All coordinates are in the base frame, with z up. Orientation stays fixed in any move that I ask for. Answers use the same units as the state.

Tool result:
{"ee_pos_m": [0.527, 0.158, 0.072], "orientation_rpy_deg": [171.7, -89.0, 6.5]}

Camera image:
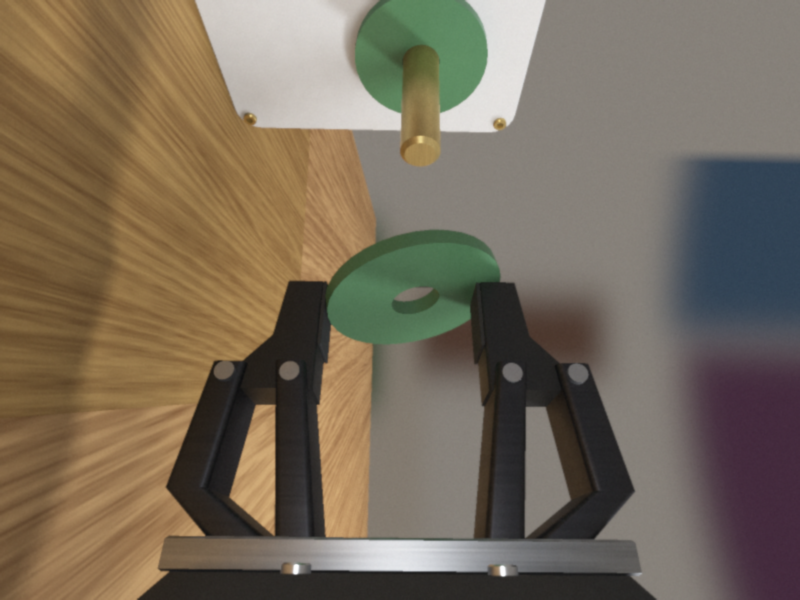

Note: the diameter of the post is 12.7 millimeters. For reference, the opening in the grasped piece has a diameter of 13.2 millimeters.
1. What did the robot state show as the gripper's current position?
[0.527, 0.158, 0.072]
